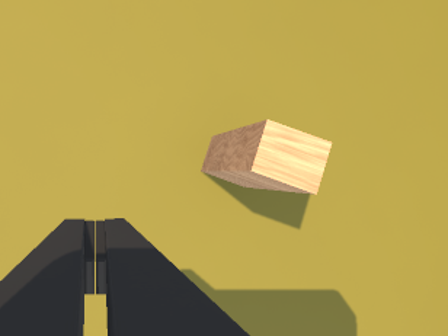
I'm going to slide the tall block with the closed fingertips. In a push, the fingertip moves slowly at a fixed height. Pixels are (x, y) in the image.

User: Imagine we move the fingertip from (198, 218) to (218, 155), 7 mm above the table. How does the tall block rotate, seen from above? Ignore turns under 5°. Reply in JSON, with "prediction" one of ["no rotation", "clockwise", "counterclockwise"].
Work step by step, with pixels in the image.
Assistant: In the image, it goes mostly up.
The center of mass is at (254, 159). Projected to the push's height, it's at (231, 161).
The push's line passes left of the center of mass.
Pushing up, left of the center of mass, turns it clockwise.
Answer: {"prediction": "clockwise"}
